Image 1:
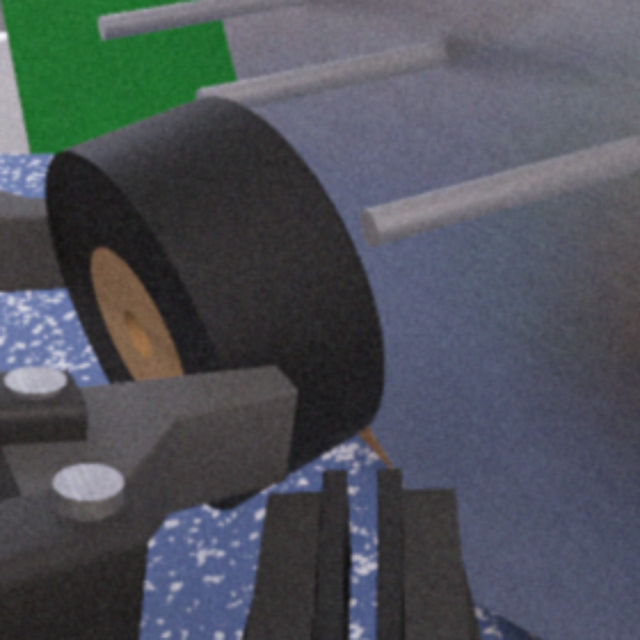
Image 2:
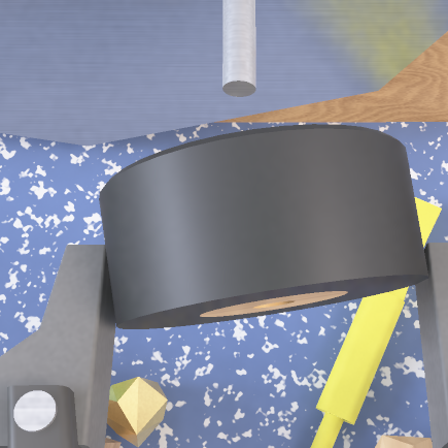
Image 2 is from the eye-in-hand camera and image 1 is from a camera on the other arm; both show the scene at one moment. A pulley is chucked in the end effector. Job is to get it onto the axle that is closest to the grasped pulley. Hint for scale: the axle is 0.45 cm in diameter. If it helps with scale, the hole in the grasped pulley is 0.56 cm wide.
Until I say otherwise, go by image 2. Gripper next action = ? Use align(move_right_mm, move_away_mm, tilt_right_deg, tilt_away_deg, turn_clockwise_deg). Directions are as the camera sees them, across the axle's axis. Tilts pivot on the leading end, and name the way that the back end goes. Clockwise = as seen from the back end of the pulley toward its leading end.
align(-1.9, -0.5, -9, -6, 0)

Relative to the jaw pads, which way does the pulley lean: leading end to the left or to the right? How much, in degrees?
9 degrees left

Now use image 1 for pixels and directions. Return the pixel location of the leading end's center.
(277, 266)

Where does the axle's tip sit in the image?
(369, 228)

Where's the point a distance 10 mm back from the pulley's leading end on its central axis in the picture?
(198, 305)

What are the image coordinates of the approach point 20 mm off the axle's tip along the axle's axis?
(205, 274)

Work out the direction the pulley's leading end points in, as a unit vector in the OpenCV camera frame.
[0.77, -0.38, 0.52]

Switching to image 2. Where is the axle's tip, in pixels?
(239, 89)

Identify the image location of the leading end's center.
(253, 177)

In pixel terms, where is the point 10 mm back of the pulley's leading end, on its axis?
(265, 251)

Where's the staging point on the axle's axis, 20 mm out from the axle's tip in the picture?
(239, 231)

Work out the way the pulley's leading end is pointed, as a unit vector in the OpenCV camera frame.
[-0.16, -0.98, 0.08]

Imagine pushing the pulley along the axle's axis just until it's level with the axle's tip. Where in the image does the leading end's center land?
(253, 90)

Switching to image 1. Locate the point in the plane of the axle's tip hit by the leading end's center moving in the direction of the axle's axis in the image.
(377, 238)
